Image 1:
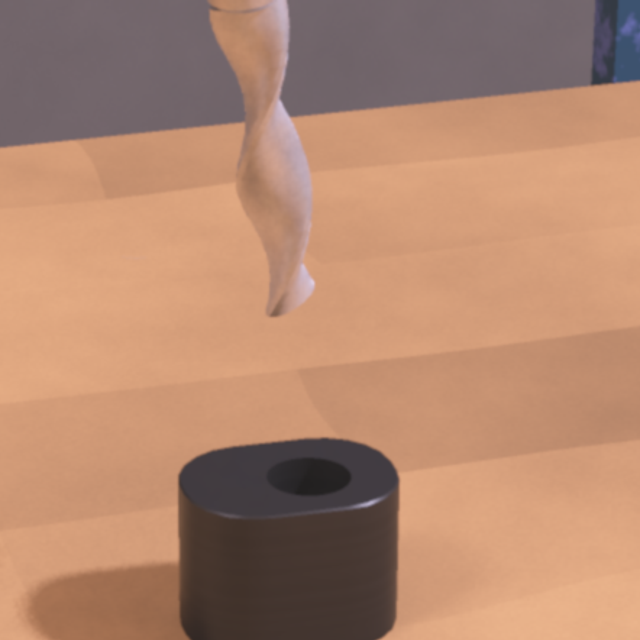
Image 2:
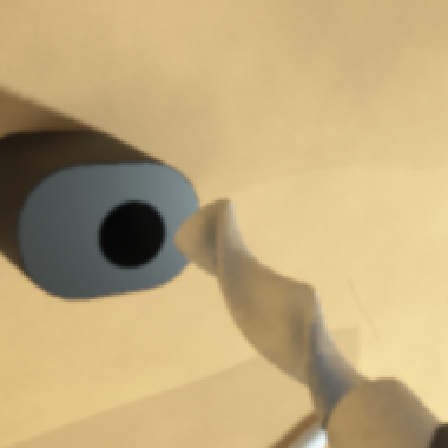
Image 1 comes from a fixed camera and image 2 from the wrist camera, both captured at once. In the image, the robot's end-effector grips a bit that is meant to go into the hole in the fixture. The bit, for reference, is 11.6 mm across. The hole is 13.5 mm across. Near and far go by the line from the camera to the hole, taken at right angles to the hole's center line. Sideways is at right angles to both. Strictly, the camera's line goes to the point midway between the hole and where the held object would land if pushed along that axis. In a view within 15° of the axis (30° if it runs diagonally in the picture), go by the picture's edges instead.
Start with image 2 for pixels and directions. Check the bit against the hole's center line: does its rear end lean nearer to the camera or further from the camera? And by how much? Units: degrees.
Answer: Nearer, 4 deg
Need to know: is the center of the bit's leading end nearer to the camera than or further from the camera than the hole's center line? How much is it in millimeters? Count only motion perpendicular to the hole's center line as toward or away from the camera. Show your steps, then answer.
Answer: Image 2: leading end at (204, 223), hole at (132, 235)
Image 1: leading end at (290, 298), hole at (308, 476)
Let g be the gap along the axis, d the offset away from image 2's camera, and s the offset downward in image 2
s ≈ -8.3 mm
In image 2 it looks 7.7 mm out along the axis: 0.52 g + 0.85 d + 0.04 s = 7.7
In image 1 it looks 27.9 mm out along the axis: 0.89 g - 0.16 d - 0.42 s = 27.9
Solving: g = 26.2 mm, d = -6.6 mm
Answer: Nearer, 6.6 mm
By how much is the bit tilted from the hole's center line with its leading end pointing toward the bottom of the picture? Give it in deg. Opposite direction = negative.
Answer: -11
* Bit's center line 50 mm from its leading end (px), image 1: (248, 14)
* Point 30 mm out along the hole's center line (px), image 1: (310, 302)
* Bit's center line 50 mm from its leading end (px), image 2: (354, 401)
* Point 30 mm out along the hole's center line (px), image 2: (216, 292)
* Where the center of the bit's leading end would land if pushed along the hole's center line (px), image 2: (129, 179)
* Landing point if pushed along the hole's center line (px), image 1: (289, 448)
